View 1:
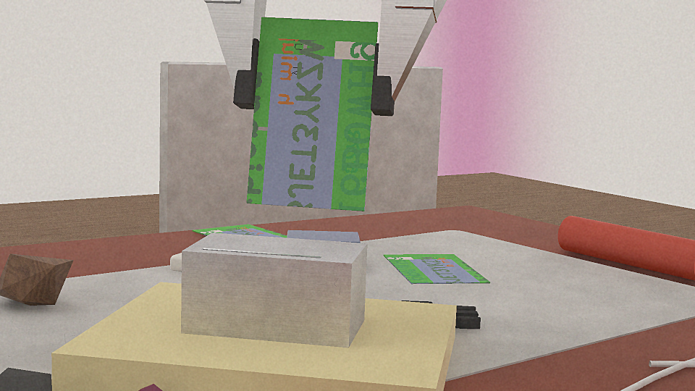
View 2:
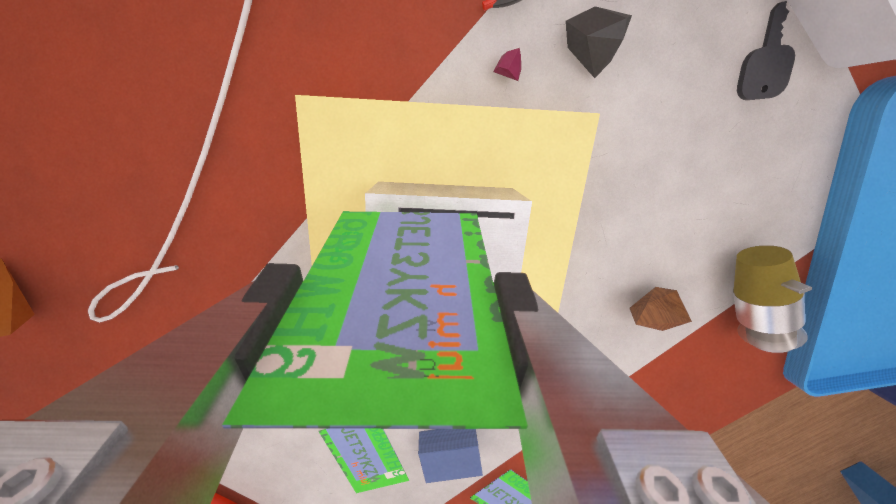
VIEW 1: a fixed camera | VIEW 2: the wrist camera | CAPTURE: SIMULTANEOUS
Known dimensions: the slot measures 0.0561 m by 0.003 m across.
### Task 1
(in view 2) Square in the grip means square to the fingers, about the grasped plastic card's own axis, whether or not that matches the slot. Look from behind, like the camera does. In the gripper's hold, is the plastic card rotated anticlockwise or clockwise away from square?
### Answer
It's rotated anticlockwise by 2 degrees.
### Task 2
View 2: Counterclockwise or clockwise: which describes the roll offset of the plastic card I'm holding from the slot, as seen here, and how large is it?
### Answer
Counterclockwise, 2°.
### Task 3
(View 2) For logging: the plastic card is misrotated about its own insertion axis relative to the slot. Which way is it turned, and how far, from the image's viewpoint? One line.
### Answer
counterclockwise 2 degrees
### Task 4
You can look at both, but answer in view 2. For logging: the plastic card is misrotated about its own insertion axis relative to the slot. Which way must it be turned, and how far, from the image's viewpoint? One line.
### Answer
clockwise 2 degrees
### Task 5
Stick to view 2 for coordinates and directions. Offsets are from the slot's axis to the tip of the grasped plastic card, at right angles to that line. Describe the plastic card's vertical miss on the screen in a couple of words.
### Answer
Too far up
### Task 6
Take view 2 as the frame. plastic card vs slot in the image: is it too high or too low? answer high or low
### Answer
high
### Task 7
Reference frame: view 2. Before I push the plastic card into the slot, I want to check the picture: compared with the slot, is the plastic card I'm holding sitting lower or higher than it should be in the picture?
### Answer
higher
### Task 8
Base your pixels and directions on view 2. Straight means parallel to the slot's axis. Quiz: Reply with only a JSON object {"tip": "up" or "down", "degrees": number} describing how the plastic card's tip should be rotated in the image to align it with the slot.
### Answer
{"tip": "down", "degrees": 13}
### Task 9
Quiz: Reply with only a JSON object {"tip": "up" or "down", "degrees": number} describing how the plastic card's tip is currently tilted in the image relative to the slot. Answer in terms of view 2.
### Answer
{"tip": "up", "degrees": 13}
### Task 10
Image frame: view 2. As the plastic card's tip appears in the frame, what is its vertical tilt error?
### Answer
Tip tilted up
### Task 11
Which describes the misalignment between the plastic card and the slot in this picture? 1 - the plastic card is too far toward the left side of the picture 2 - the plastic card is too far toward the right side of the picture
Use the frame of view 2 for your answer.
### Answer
1
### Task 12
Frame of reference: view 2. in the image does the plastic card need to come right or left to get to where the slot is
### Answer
right
